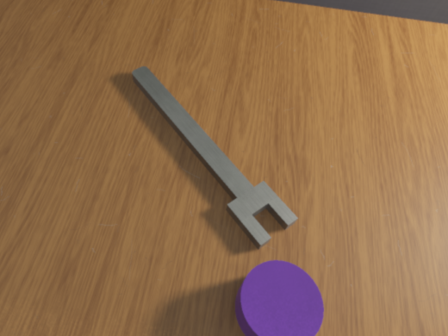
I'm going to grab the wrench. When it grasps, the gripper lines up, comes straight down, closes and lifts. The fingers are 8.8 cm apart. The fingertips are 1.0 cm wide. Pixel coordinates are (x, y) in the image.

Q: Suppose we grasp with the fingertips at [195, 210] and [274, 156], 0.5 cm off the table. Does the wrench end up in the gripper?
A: Yes
